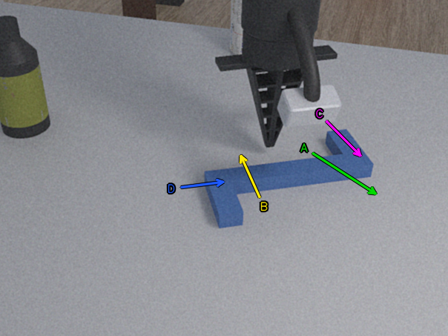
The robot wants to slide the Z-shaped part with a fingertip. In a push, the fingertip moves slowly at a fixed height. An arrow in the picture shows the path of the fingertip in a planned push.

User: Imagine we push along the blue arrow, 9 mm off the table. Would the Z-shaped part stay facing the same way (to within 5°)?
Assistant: Yes
